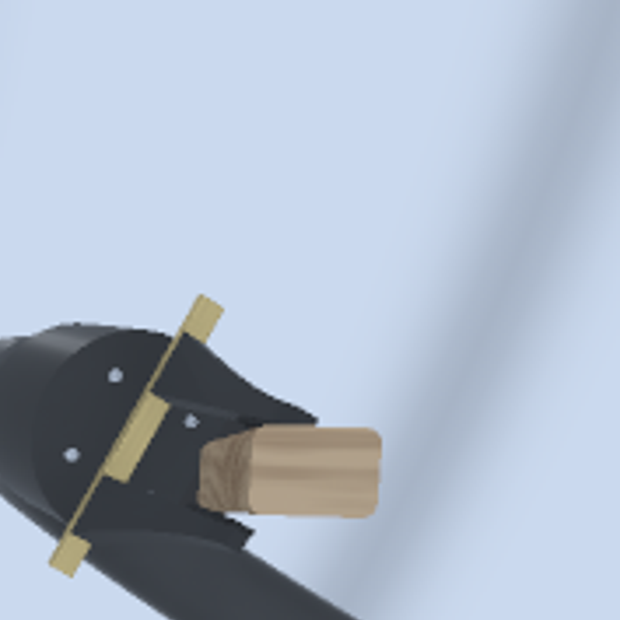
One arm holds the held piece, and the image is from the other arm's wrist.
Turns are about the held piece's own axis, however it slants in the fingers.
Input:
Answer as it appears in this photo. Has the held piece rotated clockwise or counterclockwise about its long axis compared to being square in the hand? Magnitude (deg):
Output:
counterclockwise, 26.8°
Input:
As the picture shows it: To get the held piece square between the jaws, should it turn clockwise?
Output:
yes
